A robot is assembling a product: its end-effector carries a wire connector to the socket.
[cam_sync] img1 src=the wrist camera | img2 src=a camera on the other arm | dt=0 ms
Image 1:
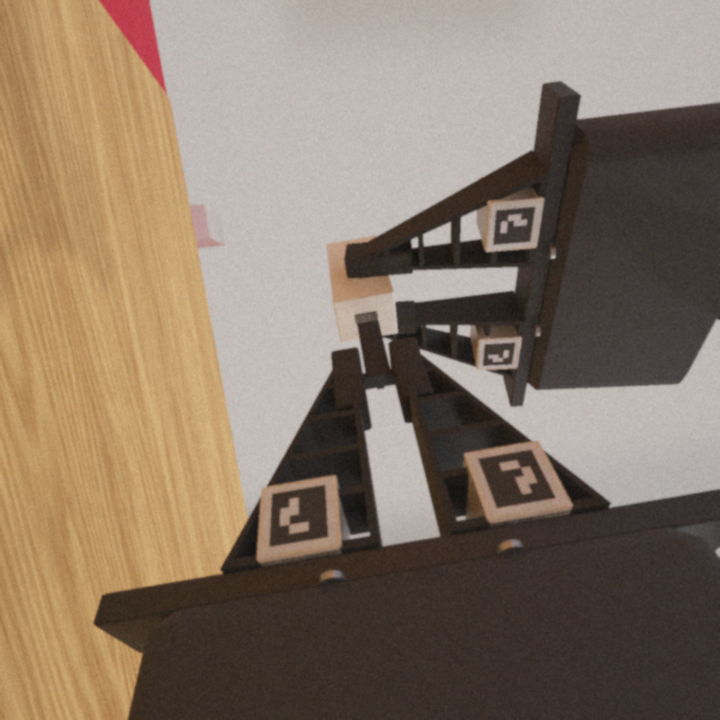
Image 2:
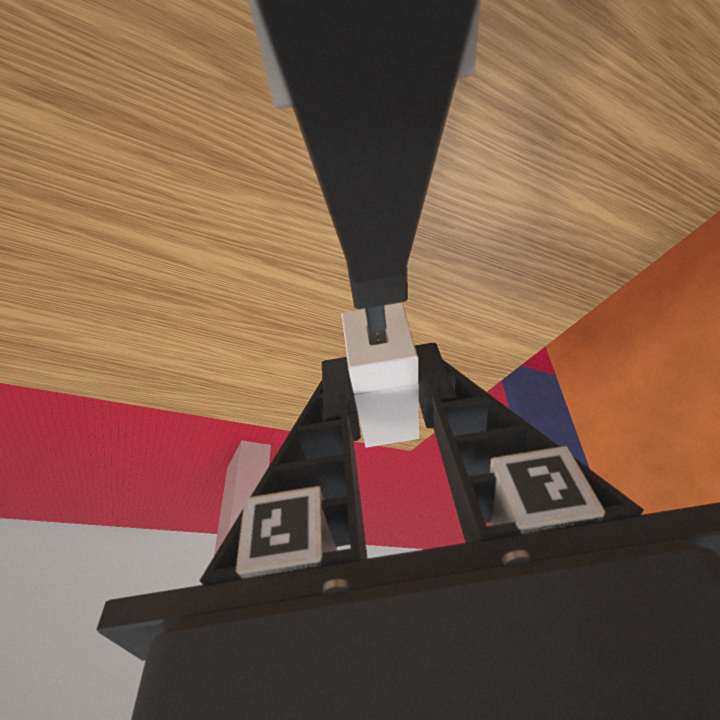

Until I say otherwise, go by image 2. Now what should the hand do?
It's lined up and straight, so push it straight in.

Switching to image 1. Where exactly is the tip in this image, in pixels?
(368, 326)

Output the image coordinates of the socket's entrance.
(366, 318)

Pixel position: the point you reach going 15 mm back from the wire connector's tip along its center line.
(373, 353)

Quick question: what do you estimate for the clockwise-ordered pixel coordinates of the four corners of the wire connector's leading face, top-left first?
(356, 323), (378, 319), (379, 330), (358, 333)

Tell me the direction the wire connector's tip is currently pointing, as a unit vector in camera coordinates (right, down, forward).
[-0.11, -0.66, 0.74]

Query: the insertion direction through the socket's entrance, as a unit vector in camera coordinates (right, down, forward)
[-0.11, -0.66, 0.75]

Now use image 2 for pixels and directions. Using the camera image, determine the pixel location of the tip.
(375, 321)

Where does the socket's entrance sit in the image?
(377, 333)

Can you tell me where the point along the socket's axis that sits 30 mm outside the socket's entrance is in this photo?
(366, 247)

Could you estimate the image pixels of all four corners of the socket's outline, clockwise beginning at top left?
(365, 324), (384, 321), (389, 342), (369, 345)

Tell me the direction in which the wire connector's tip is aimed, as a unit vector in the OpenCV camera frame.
[0.12, 0.63, 0.77]

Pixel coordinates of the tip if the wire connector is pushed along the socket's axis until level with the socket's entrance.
(377, 333)

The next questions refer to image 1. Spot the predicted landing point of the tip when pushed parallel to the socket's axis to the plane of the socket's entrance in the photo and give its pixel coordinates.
(366, 318)

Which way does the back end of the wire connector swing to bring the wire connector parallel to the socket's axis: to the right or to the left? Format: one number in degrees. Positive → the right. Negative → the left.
0
